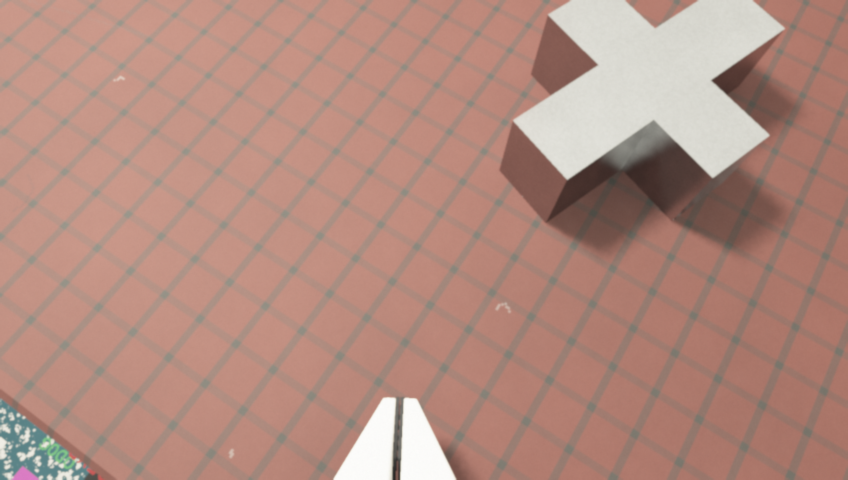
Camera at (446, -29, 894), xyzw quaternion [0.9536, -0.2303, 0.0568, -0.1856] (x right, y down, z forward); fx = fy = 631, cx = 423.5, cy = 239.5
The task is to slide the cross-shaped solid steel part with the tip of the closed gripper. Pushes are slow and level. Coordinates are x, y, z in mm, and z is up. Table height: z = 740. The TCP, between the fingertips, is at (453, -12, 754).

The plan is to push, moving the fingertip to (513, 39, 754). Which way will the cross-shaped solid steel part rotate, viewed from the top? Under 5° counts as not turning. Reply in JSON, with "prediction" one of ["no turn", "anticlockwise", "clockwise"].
{"prediction": "clockwise"}

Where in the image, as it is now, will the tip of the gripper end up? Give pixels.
(518, 121)

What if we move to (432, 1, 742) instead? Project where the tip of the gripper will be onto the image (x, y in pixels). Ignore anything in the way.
(294, 403)
